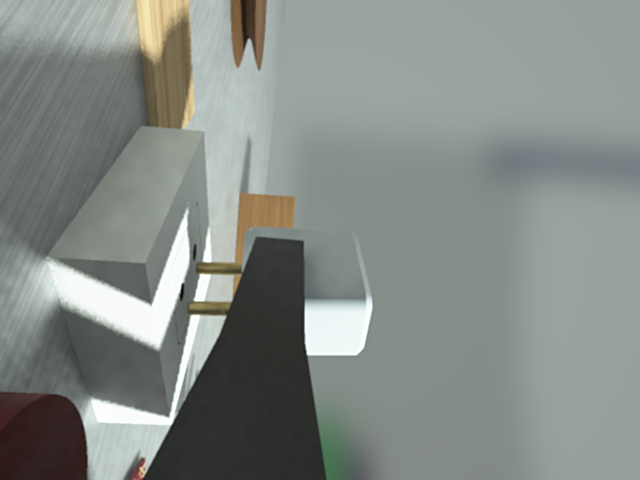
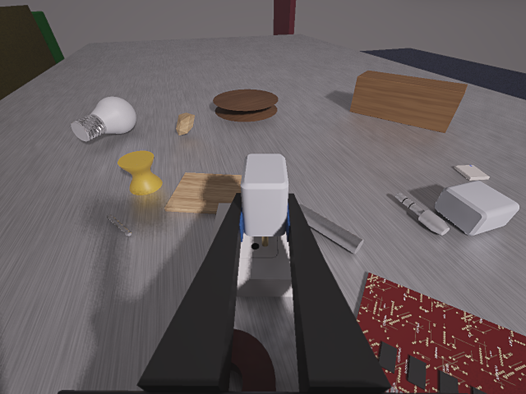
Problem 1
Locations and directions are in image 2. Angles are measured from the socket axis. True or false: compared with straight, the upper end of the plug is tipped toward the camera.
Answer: False
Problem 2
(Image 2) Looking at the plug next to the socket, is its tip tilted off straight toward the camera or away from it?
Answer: Its tip is tilted off toward the camera.
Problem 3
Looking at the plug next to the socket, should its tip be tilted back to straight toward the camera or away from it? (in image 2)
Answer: Its tip should be tilted back away from the camera.
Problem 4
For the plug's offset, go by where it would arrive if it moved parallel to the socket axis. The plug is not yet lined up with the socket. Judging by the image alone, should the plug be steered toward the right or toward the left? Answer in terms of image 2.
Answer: Toward the left
